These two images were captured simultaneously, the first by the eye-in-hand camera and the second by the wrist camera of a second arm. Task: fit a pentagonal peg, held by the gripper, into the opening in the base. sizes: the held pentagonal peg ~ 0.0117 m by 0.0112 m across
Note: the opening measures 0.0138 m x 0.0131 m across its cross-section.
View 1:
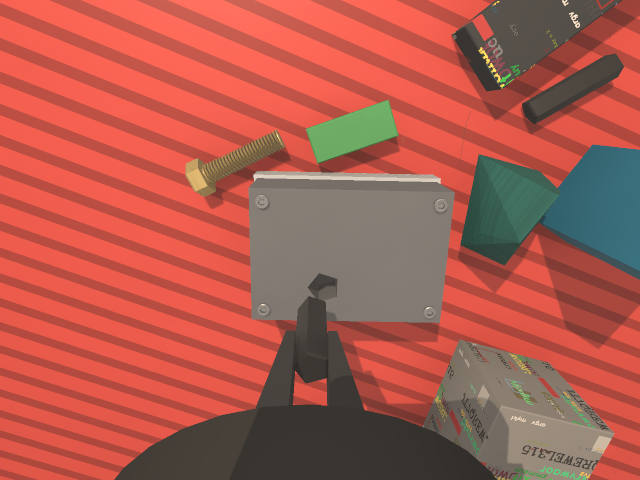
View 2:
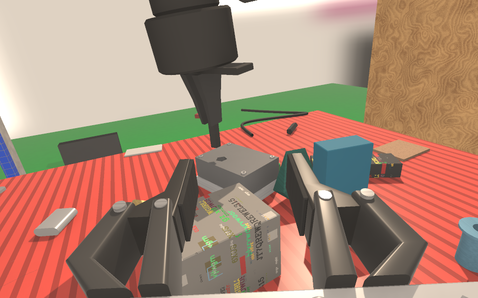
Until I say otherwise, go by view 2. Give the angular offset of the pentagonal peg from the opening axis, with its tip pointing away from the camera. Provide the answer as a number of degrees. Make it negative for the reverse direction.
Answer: 0
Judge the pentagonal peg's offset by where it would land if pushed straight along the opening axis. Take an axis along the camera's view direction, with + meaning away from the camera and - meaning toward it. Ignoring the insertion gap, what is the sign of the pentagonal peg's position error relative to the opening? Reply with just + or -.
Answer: +
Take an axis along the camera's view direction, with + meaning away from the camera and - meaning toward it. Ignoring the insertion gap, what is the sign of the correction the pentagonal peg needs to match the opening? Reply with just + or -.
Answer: -
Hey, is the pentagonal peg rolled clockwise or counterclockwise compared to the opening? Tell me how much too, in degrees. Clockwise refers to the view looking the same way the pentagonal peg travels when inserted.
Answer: 0°
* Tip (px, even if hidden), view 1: x=313, y=308
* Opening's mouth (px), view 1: x=323, y=287
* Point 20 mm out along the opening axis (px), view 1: x=324, y=307
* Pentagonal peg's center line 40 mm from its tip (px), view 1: x=312, y=363
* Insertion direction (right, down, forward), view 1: [-0.01, -0.28, 0.96]
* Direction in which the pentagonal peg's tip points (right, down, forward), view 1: [-0.01, -0.28, 0.96]
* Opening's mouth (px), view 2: x=221, y=158
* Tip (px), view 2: x=216, y=146
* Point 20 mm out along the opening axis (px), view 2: x=219, y=143
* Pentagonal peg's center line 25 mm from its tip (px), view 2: x=213, y=126
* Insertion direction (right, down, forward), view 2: [0.08, 0.92, 0.38]
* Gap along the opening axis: 16.1 mm
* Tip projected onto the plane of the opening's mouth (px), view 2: x=217, y=158
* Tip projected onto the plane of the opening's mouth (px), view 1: x=313, y=292
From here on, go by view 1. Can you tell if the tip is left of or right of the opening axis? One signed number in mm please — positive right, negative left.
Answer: -4.7
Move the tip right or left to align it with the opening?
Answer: Right
